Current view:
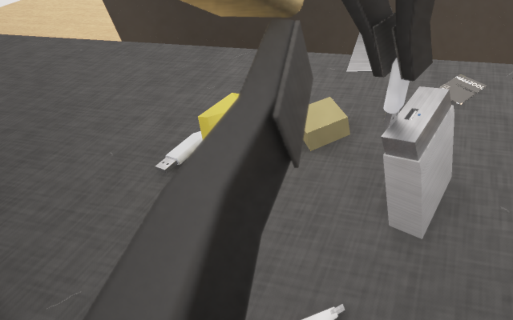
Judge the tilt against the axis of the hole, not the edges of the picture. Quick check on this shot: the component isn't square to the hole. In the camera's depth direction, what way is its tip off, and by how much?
Away from the camera, 6°
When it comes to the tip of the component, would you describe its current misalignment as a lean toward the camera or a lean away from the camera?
Away
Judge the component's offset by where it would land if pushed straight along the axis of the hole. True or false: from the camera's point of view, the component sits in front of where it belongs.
True
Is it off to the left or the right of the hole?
left
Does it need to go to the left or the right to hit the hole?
right
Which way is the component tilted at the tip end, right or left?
Left
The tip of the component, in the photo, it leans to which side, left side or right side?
left
